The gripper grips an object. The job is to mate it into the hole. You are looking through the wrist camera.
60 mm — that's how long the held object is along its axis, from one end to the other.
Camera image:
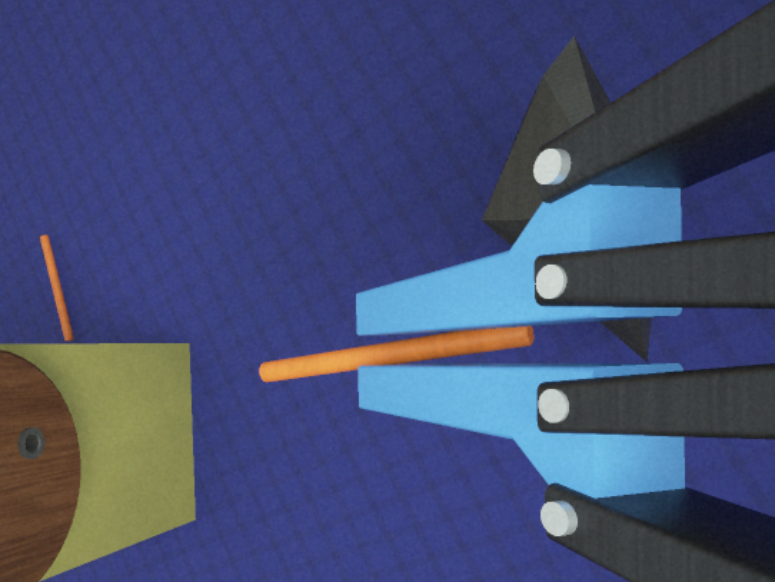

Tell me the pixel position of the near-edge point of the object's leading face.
[259, 372]
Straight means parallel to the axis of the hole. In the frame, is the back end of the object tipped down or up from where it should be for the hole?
up
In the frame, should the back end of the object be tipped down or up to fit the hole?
down
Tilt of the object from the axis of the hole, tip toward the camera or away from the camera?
away
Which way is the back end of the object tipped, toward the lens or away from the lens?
Toward the lens
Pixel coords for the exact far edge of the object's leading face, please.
[269, 372]
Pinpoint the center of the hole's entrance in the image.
[33, 443]
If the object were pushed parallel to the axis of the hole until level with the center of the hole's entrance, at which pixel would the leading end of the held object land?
[31, 376]
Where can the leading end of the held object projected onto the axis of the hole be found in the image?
[265, 459]
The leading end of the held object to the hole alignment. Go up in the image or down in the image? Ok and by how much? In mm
21.1 mm down
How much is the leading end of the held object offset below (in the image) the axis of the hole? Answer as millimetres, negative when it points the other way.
-21.1
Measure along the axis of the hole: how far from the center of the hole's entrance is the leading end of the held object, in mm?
82.3 mm
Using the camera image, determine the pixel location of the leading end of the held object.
[264, 372]
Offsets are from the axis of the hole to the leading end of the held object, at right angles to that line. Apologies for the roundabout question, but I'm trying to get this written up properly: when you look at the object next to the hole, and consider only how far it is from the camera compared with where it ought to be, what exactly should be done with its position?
Move it farther from the camera
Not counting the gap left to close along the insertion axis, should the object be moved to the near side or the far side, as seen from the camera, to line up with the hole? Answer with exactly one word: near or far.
far
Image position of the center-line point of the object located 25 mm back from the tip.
[357, 358]
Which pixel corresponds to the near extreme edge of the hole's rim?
[26, 443]
